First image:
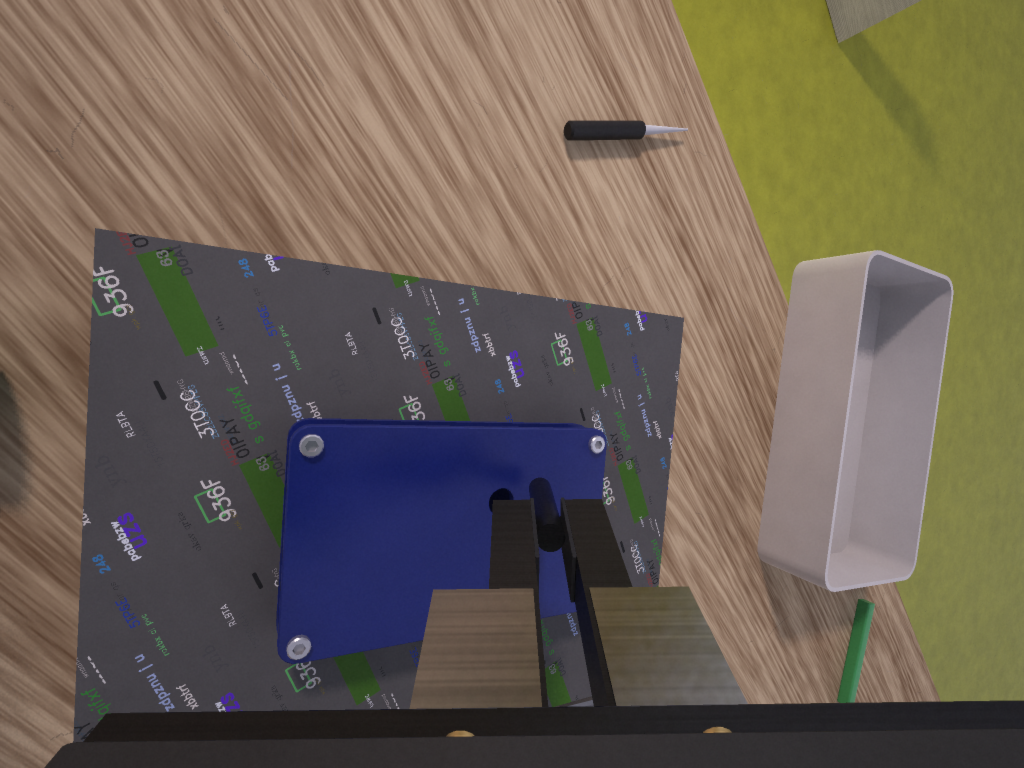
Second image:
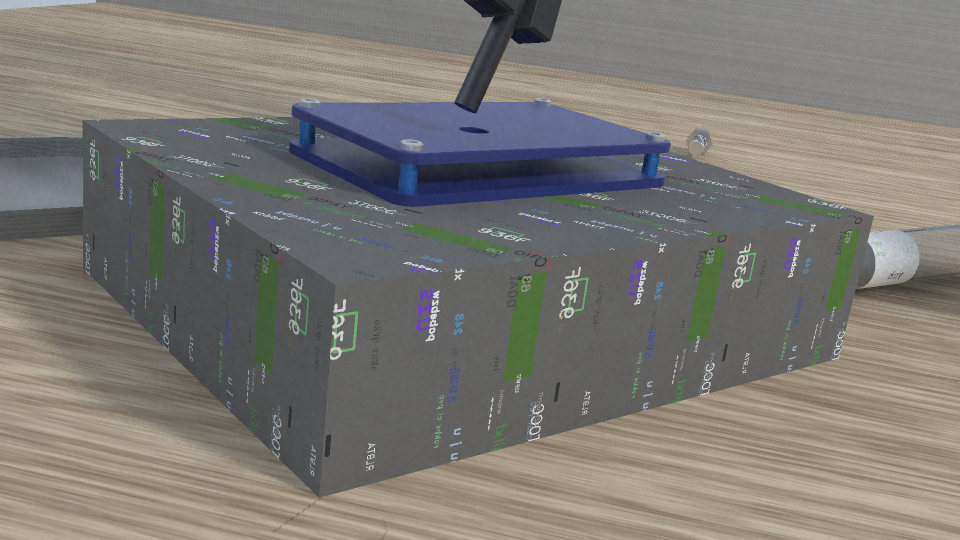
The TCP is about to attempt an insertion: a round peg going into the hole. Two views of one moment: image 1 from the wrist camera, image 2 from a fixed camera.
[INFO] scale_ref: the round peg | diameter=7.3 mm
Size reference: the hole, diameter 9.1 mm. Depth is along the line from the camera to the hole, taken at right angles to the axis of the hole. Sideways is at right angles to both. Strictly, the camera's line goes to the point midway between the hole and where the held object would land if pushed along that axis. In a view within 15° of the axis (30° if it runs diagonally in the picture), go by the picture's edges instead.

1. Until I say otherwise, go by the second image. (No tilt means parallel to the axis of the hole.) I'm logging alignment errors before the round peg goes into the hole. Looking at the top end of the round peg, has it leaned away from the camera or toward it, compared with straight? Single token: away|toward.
away
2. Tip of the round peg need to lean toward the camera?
No
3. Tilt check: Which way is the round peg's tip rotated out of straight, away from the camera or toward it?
The tip is rotated 19.0° toward the camera.
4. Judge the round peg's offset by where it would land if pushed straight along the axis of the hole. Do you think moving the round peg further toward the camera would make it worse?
Yes
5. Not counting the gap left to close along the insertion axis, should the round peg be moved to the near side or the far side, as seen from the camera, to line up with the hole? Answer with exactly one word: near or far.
far
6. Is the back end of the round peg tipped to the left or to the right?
right
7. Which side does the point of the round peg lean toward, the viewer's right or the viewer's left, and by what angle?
The viewer's left, 18.0°
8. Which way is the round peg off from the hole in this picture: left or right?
left
